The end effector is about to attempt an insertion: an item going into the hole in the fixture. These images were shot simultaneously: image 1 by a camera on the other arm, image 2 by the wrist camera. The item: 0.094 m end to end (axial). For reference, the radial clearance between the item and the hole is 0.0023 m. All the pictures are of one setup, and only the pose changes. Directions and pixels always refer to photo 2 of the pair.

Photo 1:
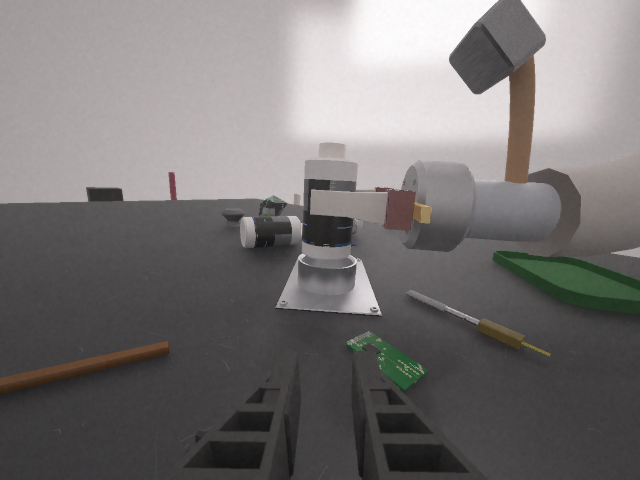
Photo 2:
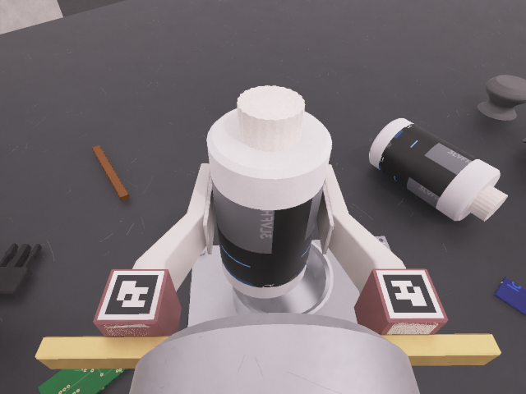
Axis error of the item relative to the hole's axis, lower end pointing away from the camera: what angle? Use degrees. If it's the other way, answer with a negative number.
0
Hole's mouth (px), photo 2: (281, 271)

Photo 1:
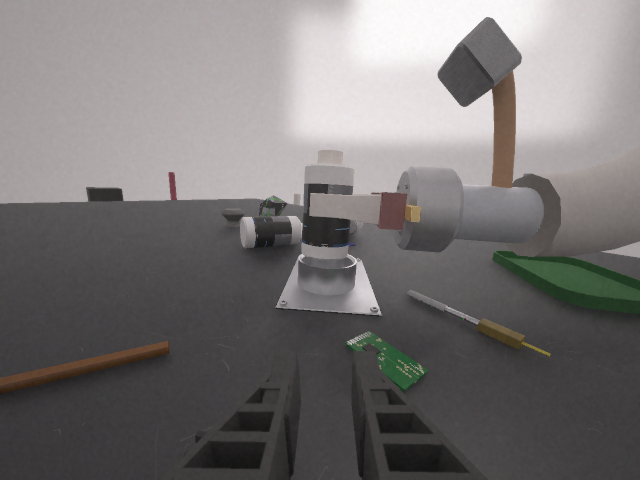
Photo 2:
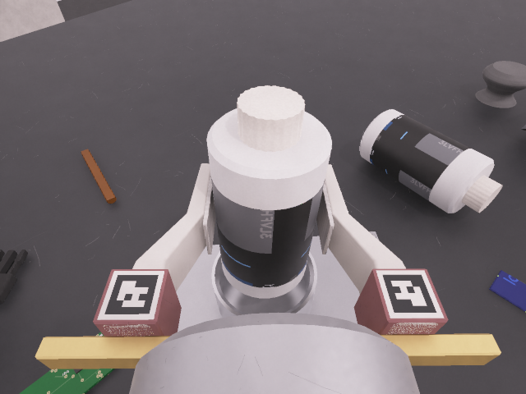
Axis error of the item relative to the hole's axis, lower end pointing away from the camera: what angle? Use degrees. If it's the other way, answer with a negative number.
0
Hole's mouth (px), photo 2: (264, 270)
